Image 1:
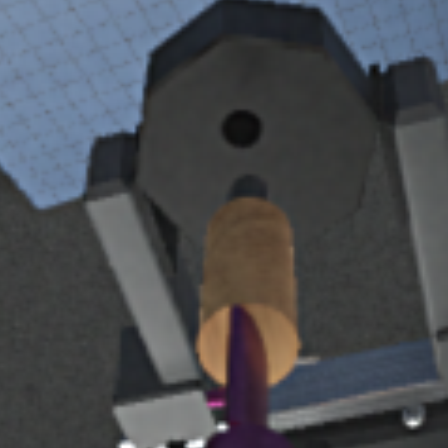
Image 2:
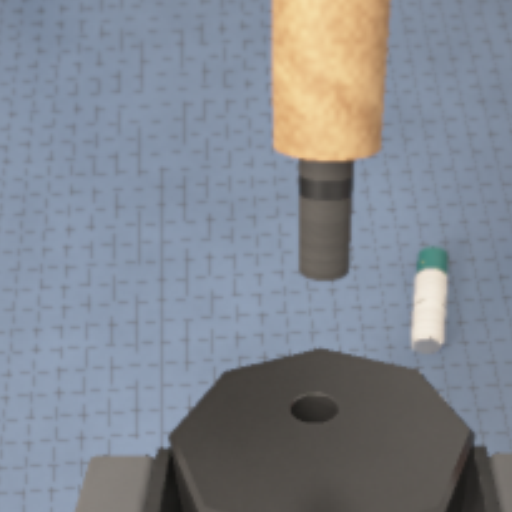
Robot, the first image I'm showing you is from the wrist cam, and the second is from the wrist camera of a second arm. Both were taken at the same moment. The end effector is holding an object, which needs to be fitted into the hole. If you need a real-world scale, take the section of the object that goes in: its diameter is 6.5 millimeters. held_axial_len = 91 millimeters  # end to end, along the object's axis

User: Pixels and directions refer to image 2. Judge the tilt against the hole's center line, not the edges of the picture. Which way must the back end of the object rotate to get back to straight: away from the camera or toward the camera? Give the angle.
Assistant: Toward the camera, 6°
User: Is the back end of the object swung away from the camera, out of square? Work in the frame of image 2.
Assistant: Yes
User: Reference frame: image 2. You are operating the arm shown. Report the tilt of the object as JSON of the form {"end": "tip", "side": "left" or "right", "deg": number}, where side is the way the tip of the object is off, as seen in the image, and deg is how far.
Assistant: {"end": "tip", "side": "left", "deg": 2}
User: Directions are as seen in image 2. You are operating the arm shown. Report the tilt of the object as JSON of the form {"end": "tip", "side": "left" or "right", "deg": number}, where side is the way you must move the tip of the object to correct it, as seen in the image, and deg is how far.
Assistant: {"end": "tip", "side": "right", "deg": 2}
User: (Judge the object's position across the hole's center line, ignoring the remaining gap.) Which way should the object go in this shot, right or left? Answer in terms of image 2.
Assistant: It should go left.
